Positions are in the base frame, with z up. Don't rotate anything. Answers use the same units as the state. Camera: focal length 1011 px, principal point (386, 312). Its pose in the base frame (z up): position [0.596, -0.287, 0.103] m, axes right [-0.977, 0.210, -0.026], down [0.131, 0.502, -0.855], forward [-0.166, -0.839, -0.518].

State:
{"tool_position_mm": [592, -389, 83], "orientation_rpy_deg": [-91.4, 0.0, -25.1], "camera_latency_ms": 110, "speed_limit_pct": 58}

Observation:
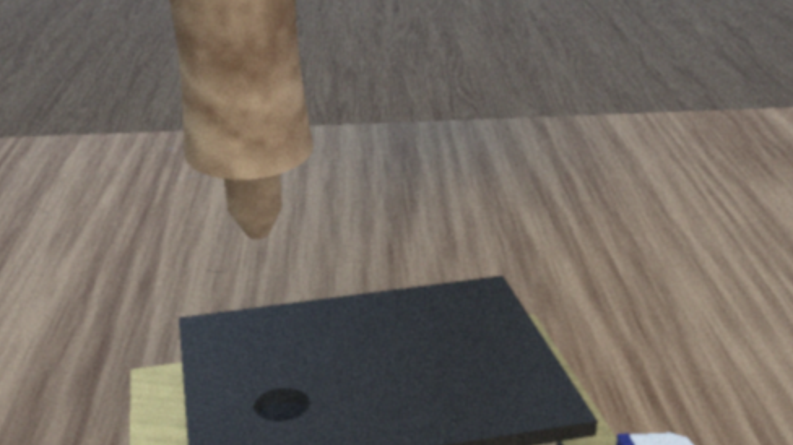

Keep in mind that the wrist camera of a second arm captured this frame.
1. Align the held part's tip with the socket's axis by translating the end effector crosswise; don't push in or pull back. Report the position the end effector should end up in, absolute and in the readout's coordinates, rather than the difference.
[592, -384, 83]

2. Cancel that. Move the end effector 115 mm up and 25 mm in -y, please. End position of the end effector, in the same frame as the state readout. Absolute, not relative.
[592, -414, 198]

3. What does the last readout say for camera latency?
110 ms
